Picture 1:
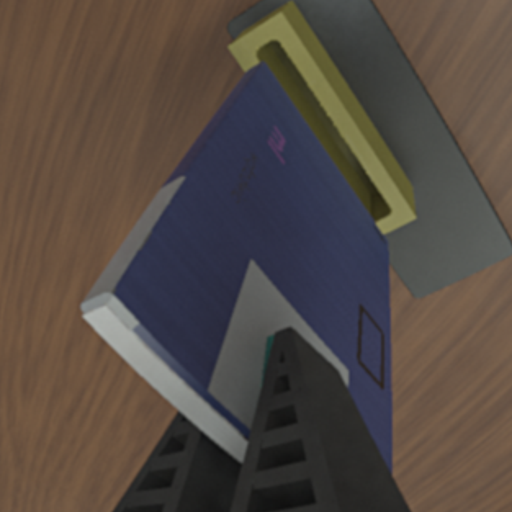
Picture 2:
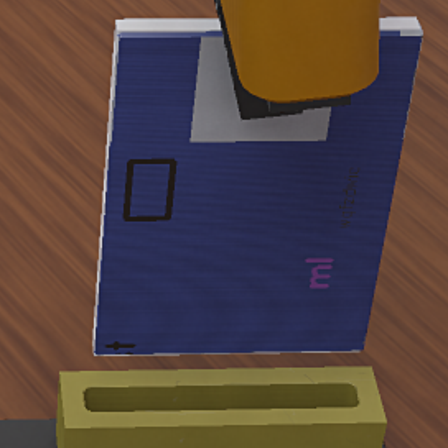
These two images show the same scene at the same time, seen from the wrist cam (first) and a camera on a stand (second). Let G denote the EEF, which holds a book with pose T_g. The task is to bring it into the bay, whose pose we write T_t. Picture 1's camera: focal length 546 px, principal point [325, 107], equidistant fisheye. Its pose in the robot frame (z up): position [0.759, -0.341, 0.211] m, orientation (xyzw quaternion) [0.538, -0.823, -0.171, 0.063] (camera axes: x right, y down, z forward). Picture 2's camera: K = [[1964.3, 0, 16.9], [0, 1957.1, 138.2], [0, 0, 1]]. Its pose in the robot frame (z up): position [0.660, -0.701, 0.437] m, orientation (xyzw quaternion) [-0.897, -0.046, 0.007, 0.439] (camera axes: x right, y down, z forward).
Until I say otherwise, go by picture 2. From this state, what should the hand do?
It's lined up and straight, so slide it straight in.
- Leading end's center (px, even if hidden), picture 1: [322, 161]
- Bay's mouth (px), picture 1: [326, 137]
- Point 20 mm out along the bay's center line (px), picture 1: [322, 161]
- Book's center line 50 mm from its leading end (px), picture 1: [304, 250]
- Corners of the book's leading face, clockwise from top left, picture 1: [249, 69], [262, 61], [386, 241], [374, 247]
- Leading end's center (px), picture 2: [227, 347]
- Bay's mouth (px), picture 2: [221, 396]
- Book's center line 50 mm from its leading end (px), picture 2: [245, 212]
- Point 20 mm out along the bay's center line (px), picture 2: [228, 346]
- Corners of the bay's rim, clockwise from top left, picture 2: [83, 386], [354, 382], [360, 406], [85, 411]
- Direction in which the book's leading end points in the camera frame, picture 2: [-0.03, 0.79, 0.61]
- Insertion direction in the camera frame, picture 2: [-0.03, 0.79, 0.61]
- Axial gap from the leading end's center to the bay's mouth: 19.5 mm
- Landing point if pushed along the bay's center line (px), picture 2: [221, 396]
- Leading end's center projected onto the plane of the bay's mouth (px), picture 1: [326, 137]
